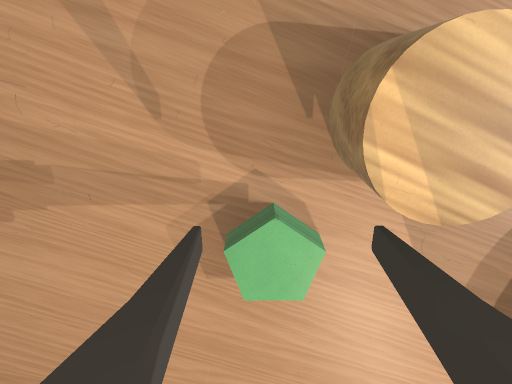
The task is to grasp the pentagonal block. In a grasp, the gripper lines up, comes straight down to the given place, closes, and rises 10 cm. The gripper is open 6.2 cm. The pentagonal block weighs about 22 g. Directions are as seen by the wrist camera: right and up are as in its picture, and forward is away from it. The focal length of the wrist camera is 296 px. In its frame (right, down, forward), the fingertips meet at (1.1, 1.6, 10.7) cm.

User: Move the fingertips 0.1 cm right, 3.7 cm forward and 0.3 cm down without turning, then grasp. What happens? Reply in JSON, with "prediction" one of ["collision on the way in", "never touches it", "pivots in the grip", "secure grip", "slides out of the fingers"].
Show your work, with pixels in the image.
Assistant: Open fingertips: (218, 231) and (345, 230)
Their height above the table: 0.5 cm
Way in: clear.
The fingers overlap it by 1.2 cm from their tips.
Width at the pads: 4.6 cm
Once gripped, the pads press on it about 20° from head-on.
Weight: about 22 g
Center of mass: (273, 255), 1.1 cm horizontally from the middle of where it's gripped
The pads can hold that.
Answer: {"prediction": "secure grip"}

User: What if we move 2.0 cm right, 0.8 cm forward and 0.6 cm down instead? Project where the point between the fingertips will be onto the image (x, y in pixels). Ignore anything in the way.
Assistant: (336, 249)
